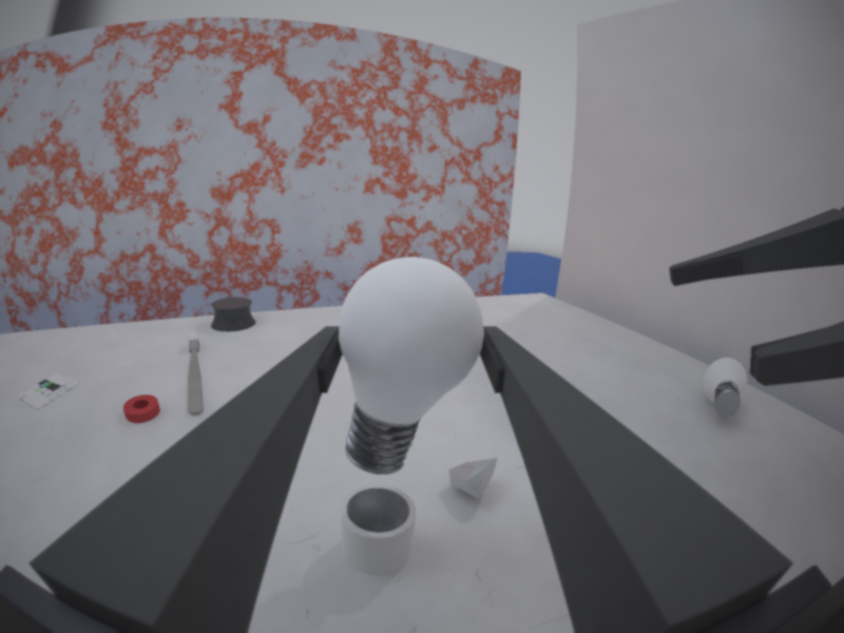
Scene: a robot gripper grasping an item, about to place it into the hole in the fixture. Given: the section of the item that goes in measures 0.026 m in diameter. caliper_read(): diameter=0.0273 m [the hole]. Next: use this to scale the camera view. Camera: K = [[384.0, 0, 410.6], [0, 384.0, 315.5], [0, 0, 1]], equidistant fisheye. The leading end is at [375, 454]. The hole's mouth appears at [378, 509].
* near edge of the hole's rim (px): [377, 532]
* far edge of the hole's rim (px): [378, 487]
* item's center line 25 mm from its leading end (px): [389, 404]
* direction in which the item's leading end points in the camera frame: [-0.26, 0.91, 0.32]
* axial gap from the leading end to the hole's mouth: 27.0 mm
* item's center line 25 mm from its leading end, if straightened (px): [376, 402]
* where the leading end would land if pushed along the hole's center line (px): [374, 500]
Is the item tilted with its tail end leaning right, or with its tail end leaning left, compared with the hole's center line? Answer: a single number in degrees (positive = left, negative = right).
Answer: -11
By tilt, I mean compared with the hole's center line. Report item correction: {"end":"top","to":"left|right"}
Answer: {"end":"top","to":"left"}
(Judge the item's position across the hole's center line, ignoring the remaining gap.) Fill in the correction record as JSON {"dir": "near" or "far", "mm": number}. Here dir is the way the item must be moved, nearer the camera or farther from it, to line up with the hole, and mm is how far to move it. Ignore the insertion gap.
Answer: {"dir": "near", "mm": 5.5}
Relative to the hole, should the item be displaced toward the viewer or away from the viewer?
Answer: Toward the viewer
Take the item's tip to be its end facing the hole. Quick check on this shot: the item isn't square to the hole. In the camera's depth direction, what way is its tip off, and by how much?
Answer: Away from the camera, 2°
